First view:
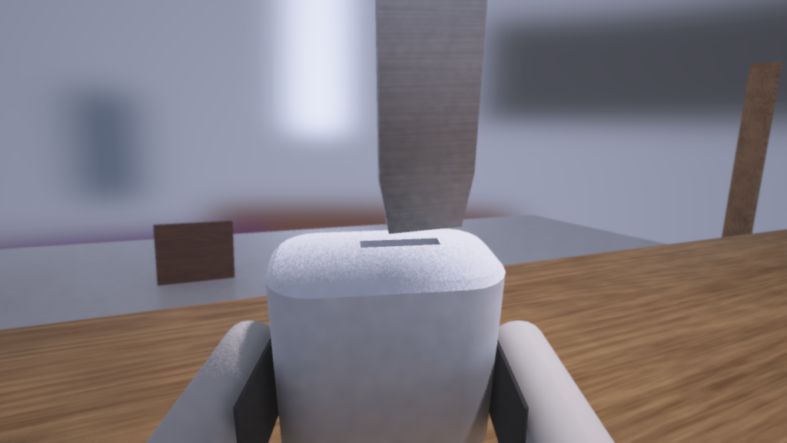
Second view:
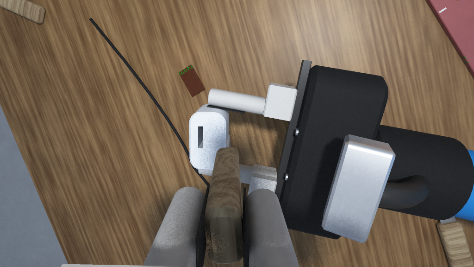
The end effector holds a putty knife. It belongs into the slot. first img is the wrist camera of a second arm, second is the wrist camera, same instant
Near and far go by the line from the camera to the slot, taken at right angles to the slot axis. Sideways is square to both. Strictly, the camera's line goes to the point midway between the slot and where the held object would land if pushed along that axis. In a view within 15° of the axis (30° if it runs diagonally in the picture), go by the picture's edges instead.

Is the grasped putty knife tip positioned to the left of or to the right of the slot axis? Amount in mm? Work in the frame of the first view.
right, 4.1 mm

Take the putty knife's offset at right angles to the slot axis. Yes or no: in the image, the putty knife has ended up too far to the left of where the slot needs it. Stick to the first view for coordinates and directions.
No

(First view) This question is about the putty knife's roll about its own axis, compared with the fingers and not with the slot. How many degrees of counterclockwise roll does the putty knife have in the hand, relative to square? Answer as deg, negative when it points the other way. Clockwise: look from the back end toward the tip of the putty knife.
6.2

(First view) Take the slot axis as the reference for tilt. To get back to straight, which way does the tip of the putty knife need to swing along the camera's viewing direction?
Toward the camera

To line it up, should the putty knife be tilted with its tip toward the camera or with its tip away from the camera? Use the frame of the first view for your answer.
Tilt it 2.1° with its tip toward the camera.

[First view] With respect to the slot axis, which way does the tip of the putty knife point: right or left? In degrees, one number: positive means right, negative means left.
0.7

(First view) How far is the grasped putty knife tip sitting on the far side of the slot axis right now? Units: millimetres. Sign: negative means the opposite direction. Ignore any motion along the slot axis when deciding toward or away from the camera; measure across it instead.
-20.3

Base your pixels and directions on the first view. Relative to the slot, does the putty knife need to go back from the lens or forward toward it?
Back from the lens, 20.3 mm.

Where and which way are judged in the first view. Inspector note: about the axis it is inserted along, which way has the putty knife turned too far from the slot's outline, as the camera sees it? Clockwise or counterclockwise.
counterclockwise

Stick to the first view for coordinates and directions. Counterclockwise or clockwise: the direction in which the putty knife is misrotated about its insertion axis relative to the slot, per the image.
counterclockwise
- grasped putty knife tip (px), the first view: x=425, y=229
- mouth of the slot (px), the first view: x=400, y=242
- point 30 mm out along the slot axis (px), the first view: x=403, y=81
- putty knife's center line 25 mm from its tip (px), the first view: x=431, y=40
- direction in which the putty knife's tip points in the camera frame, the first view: [0.00, 0.92, 0.39]
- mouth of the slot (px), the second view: x=200, y=137
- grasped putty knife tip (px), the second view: x=229, y=142
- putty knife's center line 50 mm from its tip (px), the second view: x=227, y=175
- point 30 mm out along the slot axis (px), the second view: x=192, y=151
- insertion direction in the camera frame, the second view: [0.03, -0.25, 0.97]
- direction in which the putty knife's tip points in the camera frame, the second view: [-0.01, -0.27, 0.96]
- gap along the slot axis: 10.9 mm
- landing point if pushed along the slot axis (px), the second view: x=230, y=137
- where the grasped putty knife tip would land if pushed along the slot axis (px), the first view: x=422, y=296
